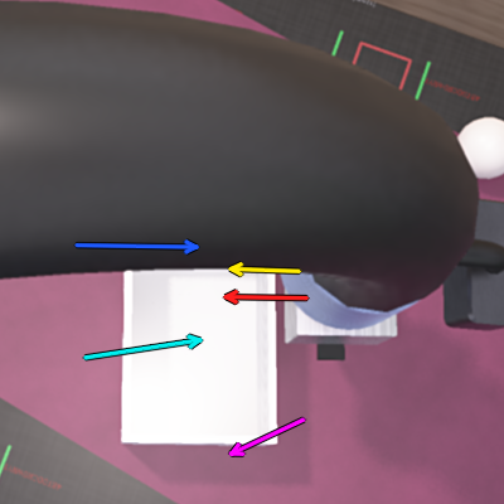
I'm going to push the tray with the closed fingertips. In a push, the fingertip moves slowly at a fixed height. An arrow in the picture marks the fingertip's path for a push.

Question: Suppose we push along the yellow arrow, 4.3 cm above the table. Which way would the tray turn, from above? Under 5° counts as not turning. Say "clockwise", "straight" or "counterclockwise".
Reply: counterclockwise
